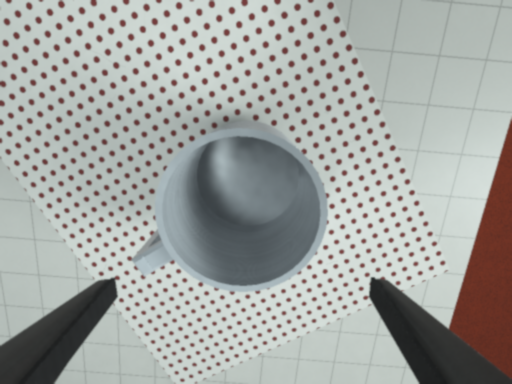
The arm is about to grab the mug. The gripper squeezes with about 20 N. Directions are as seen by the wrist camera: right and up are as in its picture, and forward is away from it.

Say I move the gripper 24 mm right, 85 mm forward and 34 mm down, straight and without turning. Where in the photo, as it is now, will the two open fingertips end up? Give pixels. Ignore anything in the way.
(224, 300) and (357, 300)

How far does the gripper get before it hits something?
All the way
